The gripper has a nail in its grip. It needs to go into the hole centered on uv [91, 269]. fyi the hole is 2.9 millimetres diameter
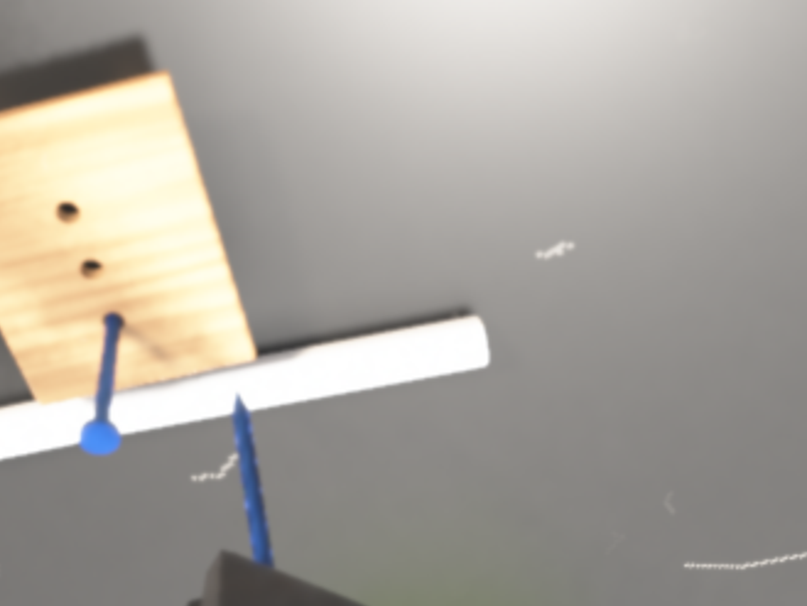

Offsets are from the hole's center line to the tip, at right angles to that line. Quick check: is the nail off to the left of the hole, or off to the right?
It's off to the right.
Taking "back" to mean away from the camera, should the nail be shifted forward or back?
forward
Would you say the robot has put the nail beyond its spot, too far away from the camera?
Yes
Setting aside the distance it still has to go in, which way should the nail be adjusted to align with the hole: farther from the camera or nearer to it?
Nearer
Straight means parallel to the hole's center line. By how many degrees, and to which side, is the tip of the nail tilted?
6° to the left
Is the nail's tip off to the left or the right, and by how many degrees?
The left, 6°
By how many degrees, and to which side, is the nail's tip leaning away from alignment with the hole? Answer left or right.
6 degrees, left
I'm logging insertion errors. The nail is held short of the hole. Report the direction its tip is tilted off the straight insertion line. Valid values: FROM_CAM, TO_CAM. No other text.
TO_CAM
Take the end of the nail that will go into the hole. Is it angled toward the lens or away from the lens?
Toward the lens
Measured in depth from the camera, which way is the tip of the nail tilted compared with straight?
Toward the camera
